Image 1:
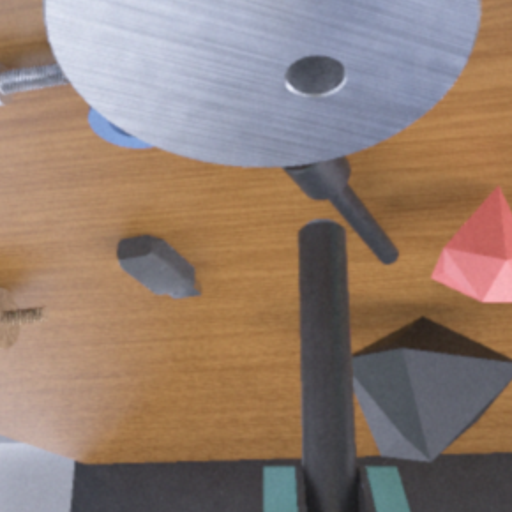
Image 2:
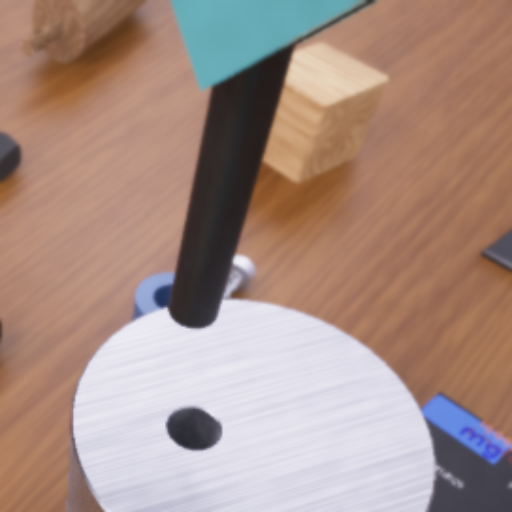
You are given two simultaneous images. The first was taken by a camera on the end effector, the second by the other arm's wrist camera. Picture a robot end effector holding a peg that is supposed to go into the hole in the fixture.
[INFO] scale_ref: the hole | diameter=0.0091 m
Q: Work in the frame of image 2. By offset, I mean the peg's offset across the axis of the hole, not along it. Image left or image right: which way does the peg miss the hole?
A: Image left
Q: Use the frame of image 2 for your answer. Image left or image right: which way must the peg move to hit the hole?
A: Image right
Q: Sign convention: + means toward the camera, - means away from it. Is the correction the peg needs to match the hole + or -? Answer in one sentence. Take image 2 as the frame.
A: The correction is +.
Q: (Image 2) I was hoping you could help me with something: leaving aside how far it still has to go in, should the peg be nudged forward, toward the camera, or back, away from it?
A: forward
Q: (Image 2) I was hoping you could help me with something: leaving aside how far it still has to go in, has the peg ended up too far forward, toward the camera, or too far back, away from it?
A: back
